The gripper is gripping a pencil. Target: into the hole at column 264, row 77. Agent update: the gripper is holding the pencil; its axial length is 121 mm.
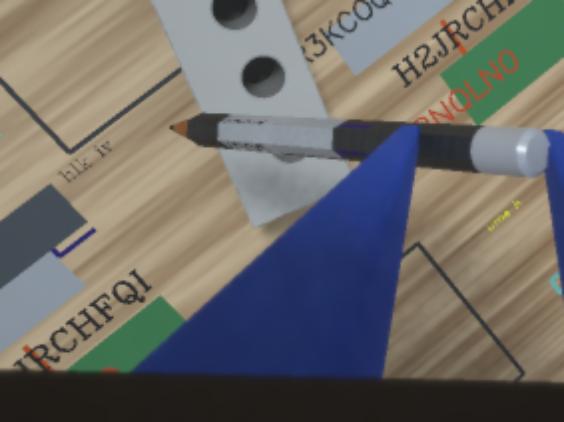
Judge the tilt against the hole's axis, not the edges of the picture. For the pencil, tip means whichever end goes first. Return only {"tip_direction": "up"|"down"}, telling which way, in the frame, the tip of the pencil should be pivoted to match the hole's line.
{"tip_direction": "up"}
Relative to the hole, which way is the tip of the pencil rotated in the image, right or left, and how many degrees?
Left, 27 degrees
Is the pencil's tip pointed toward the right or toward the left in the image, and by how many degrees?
Toward the left, 27°
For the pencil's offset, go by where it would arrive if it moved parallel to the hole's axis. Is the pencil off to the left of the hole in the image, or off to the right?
It's off to the left.
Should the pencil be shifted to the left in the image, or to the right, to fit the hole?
It should be shifted to the right.
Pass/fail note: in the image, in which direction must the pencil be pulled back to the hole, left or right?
Right
